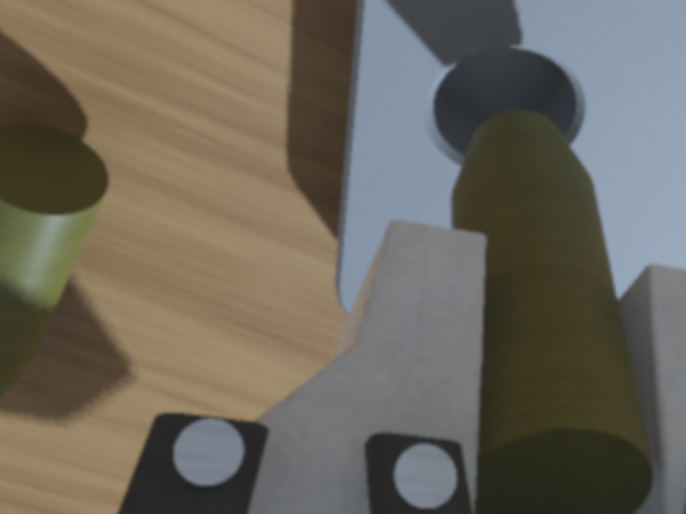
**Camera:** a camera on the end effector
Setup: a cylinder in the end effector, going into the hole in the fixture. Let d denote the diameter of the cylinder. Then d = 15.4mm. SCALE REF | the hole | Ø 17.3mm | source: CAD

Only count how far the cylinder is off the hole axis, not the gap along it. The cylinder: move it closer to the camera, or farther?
Farther
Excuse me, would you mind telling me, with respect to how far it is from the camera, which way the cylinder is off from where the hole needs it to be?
Too near the camera
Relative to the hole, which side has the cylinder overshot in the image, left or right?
Right
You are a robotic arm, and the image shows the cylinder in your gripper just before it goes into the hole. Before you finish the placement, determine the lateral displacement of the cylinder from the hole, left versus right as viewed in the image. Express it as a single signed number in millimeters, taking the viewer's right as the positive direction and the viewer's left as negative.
+0.8 mm
